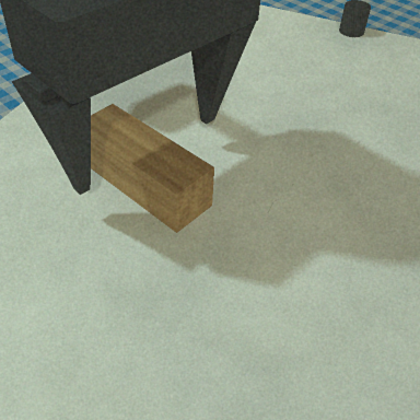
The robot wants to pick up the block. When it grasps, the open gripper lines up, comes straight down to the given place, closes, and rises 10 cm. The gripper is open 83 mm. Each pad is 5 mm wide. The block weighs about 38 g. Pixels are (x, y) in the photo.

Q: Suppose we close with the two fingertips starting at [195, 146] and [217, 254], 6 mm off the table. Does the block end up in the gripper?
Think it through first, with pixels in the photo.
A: Way in: clear.
The fingers overlap it by 22 mm from their tips.
They meet a corner or a slope.
That's too steep for friction to hold.
Answer: No.
